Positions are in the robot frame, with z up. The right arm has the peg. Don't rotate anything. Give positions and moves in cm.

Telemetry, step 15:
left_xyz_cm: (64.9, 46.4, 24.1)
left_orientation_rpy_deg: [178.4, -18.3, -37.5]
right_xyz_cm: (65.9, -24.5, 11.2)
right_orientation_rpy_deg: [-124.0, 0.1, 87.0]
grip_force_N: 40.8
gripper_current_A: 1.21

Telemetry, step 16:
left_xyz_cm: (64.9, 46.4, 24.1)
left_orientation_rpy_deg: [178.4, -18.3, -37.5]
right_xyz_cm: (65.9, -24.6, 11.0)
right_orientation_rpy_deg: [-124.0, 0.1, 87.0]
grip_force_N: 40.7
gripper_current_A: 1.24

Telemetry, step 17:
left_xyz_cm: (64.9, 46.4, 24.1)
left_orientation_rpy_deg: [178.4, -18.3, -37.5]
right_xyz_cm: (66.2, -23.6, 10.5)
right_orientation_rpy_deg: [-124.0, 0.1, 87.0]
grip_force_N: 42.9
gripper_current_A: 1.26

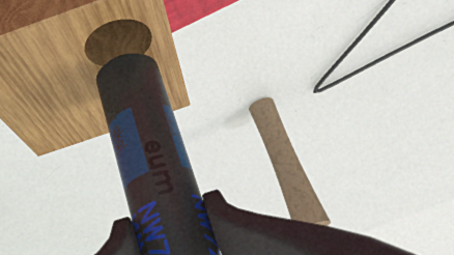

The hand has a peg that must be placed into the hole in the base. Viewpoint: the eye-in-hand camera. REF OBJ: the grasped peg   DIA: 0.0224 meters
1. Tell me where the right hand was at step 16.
(65.9, -24.6, 11.0)
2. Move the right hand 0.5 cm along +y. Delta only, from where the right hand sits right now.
(0.0, 0.5, 0.0)
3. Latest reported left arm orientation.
[178.4, -18.3, -37.5]
